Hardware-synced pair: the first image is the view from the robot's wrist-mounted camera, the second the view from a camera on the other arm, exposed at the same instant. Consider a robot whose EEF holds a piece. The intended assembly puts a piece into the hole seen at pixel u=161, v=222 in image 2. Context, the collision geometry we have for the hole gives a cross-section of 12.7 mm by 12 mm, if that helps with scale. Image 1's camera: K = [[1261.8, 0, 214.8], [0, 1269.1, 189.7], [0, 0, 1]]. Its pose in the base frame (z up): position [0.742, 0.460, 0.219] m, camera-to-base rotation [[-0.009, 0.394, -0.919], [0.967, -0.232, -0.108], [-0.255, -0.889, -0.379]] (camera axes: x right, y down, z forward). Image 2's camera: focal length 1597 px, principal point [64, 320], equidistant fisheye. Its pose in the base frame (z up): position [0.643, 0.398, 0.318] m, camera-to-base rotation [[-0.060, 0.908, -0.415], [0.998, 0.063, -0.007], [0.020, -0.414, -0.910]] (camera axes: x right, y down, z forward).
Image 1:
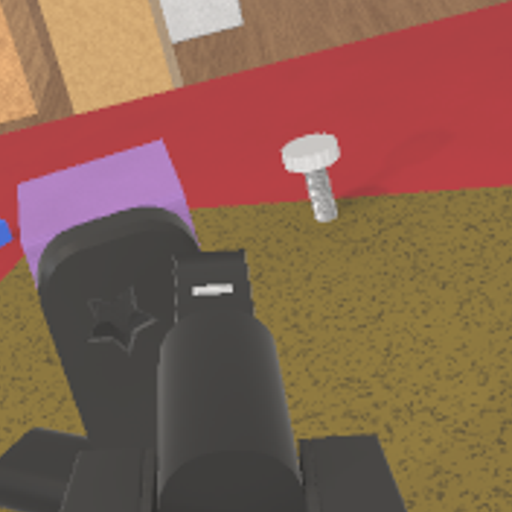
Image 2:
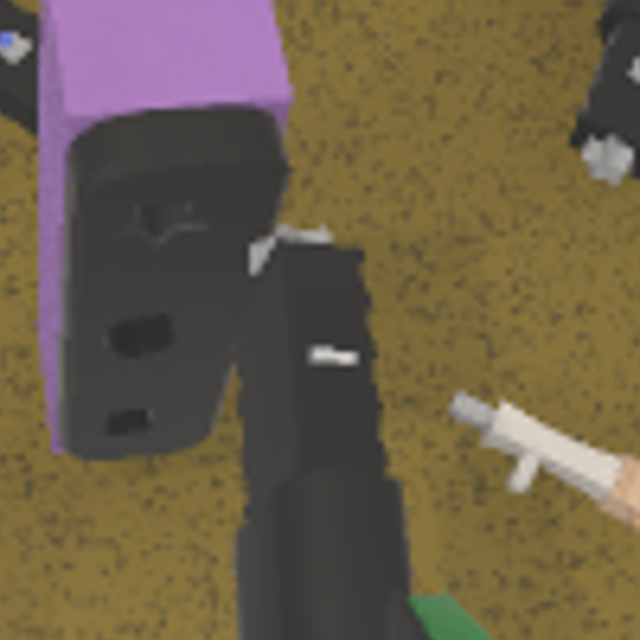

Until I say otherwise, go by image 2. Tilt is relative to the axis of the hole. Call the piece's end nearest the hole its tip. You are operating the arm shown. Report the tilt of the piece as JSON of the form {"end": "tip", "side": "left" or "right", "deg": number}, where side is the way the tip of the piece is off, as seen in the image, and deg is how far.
{"end": "tip", "side": "right", "deg": 5}
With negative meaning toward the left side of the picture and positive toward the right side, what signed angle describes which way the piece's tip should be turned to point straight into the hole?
-5°
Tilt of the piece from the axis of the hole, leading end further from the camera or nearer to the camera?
further
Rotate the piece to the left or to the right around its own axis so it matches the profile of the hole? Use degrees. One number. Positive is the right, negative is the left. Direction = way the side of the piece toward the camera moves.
-12
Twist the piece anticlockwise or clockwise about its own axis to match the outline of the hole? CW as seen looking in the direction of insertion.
anticlockwise
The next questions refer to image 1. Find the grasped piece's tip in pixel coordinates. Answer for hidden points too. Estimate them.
[211, 293]
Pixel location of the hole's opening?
[118, 320]
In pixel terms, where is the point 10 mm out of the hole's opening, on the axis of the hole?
[123, 344]
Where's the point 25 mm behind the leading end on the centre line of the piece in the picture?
[216, 351]
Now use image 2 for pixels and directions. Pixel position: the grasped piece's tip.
[291, 242]
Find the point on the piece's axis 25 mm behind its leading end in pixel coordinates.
[306, 396]
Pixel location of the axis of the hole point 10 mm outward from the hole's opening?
[171, 282]
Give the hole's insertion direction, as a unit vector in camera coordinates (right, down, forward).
[-0.12, -0.90, 0.41]
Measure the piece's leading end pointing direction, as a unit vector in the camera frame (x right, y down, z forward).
[-0.01, -0.87, 0.49]
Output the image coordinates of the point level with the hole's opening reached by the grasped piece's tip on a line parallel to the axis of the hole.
[283, 202]
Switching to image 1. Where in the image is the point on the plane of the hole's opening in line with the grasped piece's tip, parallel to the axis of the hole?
[205, 278]
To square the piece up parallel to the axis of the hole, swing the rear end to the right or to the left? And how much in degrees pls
6 degrees right
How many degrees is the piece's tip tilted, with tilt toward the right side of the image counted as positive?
6°
